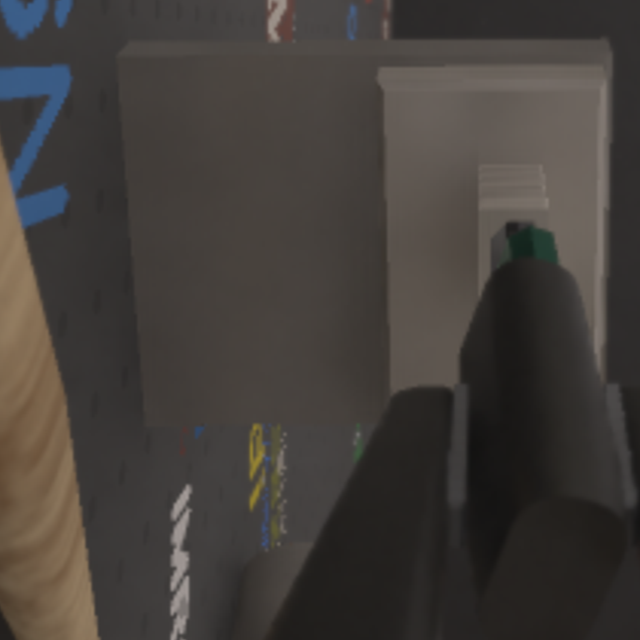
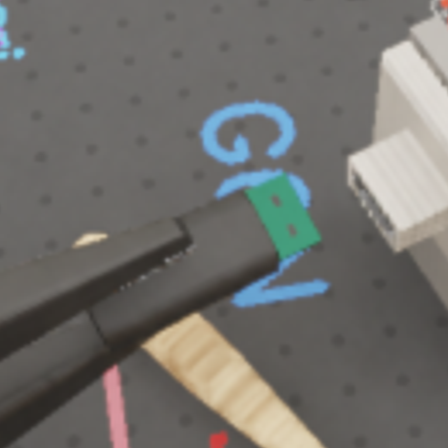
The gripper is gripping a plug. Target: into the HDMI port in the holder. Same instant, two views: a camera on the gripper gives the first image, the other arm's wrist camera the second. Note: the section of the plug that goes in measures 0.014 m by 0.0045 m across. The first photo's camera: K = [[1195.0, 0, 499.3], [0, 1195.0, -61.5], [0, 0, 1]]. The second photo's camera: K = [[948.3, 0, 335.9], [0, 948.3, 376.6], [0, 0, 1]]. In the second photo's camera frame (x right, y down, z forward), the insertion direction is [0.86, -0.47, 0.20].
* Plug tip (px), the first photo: (512, 279)
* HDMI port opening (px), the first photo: (512, 276)
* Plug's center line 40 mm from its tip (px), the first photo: (548, 550)
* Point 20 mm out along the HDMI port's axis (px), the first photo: (517, 372)
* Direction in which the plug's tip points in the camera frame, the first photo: [-0.06, -0.26, 0.96]
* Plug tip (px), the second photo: (301, 208)
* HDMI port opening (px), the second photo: (372, 205)
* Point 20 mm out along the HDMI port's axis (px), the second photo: (277, 253)
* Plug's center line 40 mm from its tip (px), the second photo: (104, 306)
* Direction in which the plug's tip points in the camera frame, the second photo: [0.85, -0.47, 0.25]
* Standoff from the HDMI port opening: 11.6 mm
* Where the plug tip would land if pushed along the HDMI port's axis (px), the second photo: (355, 181)
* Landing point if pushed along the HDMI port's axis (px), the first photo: (510, 230)
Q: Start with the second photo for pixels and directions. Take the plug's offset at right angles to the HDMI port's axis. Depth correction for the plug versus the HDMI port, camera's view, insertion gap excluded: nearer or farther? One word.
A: nearer
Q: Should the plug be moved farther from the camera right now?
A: No
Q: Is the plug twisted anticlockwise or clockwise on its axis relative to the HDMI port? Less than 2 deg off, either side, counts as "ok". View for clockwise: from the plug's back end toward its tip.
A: Clockwise
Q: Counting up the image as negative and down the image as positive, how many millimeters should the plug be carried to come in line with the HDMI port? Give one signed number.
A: +5.3 mm
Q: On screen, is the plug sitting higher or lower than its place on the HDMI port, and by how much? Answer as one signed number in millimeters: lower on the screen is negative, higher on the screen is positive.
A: +5.3 mm
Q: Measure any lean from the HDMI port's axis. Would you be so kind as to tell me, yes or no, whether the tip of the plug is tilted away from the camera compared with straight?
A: Yes
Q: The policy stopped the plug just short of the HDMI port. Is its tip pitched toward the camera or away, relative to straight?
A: Its tip is pitched away from the camera.
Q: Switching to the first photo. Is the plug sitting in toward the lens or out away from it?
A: in
